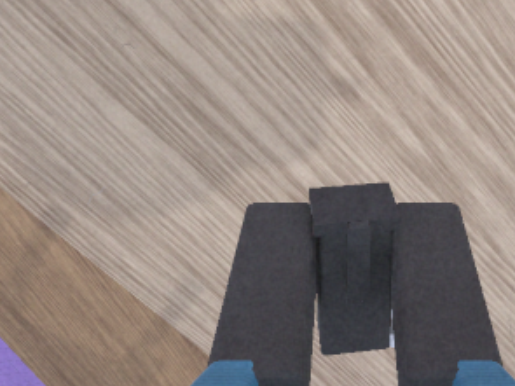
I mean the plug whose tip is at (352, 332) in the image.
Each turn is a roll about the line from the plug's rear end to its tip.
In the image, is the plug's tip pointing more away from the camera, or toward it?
Away
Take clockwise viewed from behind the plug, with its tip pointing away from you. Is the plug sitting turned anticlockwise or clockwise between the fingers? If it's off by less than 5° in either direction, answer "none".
Anticlockwise
